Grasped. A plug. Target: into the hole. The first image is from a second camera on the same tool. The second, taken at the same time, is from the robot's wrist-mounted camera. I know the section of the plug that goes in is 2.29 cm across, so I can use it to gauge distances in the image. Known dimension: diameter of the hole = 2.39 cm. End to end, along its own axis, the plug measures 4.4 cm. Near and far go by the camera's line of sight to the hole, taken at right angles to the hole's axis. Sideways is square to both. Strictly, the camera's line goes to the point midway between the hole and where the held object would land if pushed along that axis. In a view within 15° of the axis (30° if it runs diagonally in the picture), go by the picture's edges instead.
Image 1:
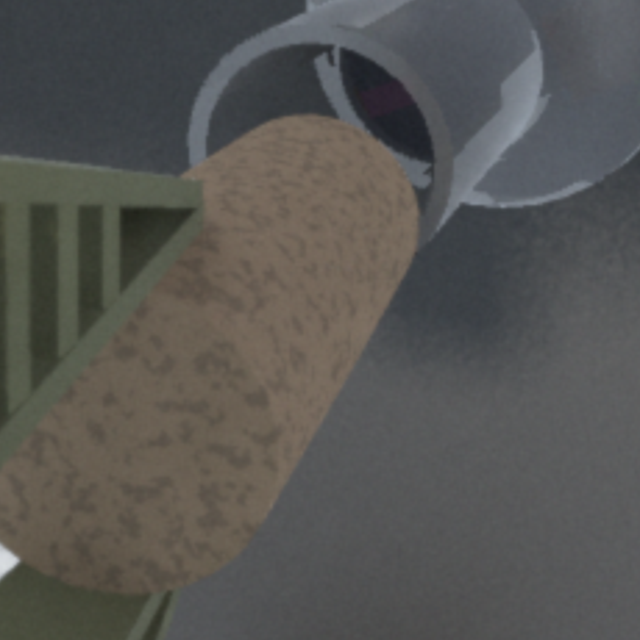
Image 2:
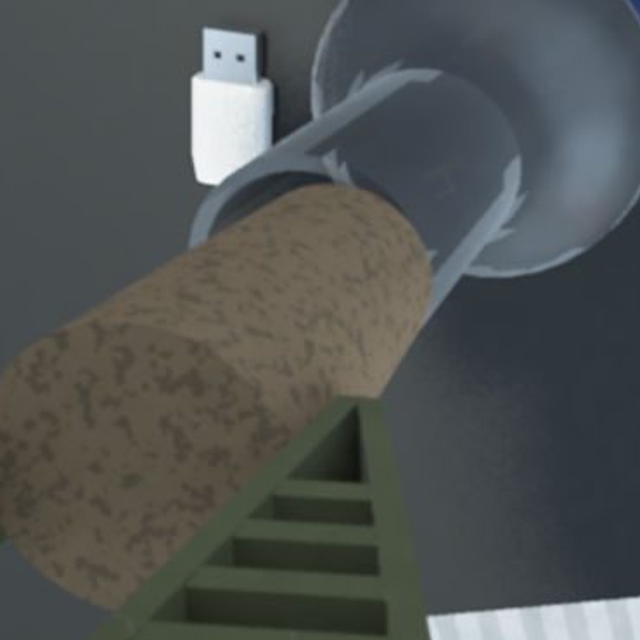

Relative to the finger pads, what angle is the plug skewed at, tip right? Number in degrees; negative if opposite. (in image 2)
0.0

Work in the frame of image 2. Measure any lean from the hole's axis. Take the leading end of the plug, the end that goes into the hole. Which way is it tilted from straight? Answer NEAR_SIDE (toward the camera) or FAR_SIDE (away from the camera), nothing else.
FAR_SIDE

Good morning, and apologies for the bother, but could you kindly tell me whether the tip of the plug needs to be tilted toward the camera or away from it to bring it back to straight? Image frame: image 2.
Toward

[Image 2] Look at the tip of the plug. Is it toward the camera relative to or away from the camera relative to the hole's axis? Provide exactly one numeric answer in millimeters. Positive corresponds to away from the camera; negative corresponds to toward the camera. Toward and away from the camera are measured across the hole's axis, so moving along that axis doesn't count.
-4.3

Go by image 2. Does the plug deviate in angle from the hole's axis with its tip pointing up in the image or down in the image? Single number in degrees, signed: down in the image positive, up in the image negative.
0.2
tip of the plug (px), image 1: (315, 216)
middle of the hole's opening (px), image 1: (319, 158)
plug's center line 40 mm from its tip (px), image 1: (131, 411)
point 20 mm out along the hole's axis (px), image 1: (237, 221)
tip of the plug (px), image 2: (337, 277)
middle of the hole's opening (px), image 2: (307, 272)
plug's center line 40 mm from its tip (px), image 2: (161, 449)
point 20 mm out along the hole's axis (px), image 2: (226, 347)
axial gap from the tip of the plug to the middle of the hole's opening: 3.6 mm
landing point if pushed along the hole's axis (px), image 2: (349, 265)
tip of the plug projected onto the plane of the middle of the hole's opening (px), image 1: (327, 205)

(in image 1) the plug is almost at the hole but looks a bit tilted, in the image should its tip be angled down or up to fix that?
its tip should be angled down.

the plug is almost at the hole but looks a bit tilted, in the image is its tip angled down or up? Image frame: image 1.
its tip is angled up.
